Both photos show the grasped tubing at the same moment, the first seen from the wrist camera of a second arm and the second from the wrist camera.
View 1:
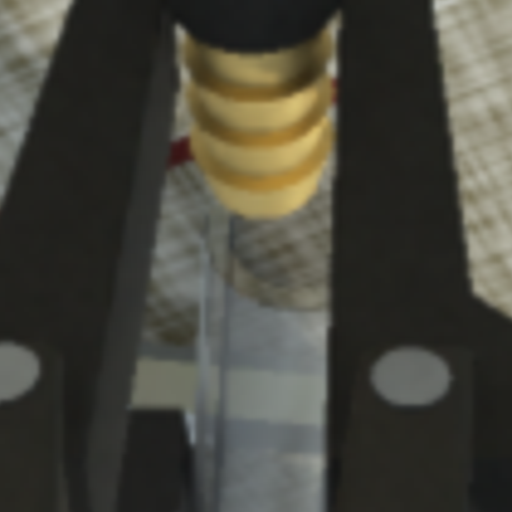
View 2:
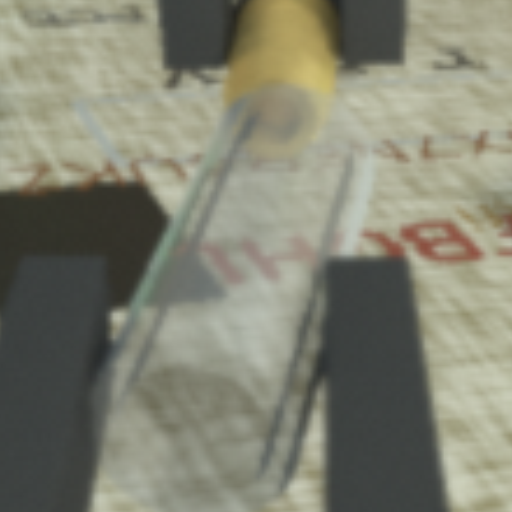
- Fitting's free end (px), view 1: [263, 174]
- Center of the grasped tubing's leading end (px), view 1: [296, 234]
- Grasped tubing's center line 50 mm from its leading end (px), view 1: [268, 505]
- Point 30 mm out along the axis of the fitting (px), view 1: [272, 352]
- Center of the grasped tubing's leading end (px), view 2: [292, 161]
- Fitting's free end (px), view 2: [273, 119]
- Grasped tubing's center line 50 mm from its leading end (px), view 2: [195, 427]
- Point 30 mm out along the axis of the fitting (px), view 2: [246, 260]
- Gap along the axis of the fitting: 9.4 mm
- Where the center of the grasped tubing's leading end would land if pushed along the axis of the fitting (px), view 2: [298, 120]
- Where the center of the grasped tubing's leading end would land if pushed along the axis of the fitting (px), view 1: [295, 173]
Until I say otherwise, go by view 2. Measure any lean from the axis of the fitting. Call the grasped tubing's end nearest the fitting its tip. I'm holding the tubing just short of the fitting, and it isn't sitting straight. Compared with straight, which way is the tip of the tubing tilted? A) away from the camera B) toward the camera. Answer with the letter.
A
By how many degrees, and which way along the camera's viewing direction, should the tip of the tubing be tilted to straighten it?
2° toward the camera
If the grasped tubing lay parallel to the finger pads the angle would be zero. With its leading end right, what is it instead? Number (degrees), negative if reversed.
8
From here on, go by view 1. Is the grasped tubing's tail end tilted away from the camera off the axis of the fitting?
No
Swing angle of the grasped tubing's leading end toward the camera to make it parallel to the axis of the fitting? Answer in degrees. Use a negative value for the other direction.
2
